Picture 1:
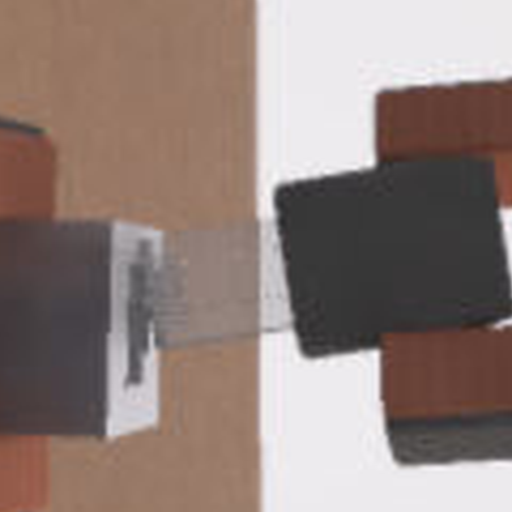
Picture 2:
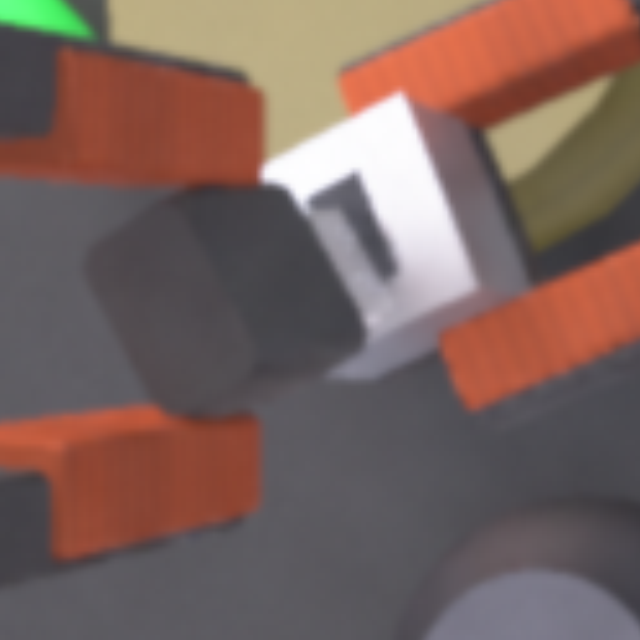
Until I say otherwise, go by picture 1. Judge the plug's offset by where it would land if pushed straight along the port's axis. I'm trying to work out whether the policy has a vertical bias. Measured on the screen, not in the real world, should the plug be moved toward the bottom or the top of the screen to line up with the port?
Bottom
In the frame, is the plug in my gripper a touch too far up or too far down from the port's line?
up
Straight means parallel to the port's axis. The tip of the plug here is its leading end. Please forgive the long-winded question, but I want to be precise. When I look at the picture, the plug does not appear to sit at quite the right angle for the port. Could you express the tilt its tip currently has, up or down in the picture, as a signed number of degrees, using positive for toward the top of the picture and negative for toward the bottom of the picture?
-11°
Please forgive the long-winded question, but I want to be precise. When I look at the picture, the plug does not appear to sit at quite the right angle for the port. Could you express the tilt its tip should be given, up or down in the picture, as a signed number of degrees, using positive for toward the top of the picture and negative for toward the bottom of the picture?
+11°
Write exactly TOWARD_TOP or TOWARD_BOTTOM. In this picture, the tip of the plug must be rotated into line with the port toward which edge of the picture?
TOWARD_TOP
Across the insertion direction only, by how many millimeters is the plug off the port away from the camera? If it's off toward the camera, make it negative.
+2 mm
